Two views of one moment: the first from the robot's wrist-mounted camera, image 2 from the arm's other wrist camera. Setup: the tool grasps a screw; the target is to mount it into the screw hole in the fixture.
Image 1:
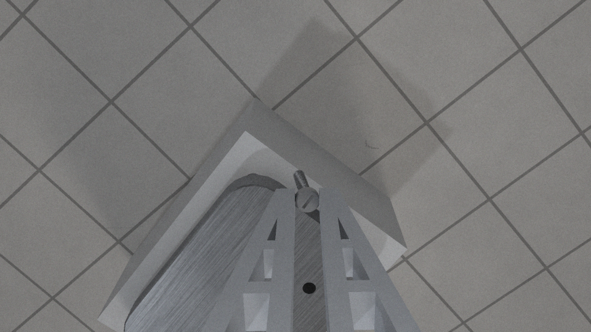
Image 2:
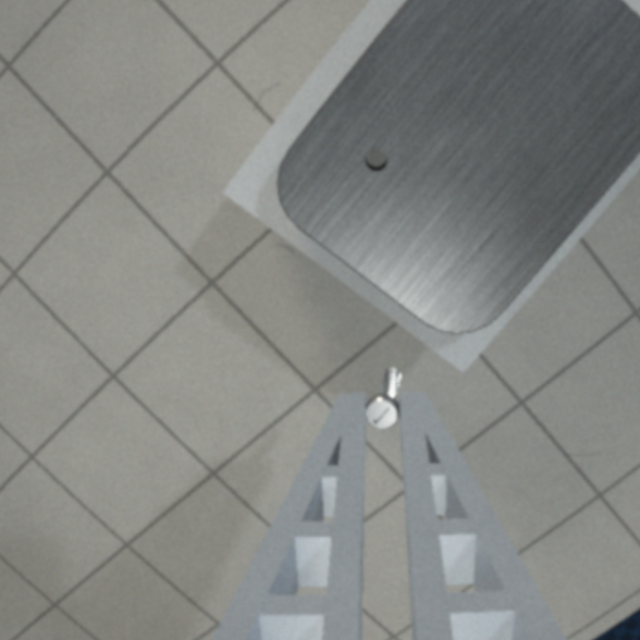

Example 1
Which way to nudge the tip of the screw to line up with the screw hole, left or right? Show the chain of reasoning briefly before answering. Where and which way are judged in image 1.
Tip at (299, 175), screw hole at (309, 288)
Gap along the axis ≈ 6.7 mm
Pushed straight in, it lands at (299, 165)
Its miss has a component of 8.9 px left
Scale that way ≈ 3.55 px/mm
Offset = 8.9 / 3.55 = 2.5 mm
Final answer: right
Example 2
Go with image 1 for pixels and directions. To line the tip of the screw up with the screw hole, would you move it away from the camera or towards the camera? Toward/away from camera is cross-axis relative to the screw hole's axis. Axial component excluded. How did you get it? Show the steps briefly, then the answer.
Tip at (299, 175), screw hole at (309, 288)
Gap along the axis ≈ 6.7 mm
Pushed straight in, it lands at (299, 165)
Its miss has a component of 122.3 px towards the camera
Scale that way ≈ 3.16 px/mm
Offset = 122.3 / 3.16 = 38.7 mm
Final answer: away
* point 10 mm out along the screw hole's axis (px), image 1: (309, 308)
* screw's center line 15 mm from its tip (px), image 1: (306, 198)
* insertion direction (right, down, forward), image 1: [0.01, -0.37, 0.93]
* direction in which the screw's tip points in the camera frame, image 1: [-0.12, -0.35, 0.93]
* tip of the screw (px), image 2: (392, 374)
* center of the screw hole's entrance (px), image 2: (376, 160)
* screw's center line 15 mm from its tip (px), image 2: (382, 408)
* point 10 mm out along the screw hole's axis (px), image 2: (376, 167)
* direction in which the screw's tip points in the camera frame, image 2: [0.13, -0.38, 0.92]
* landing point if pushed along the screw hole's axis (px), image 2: (391, 361)
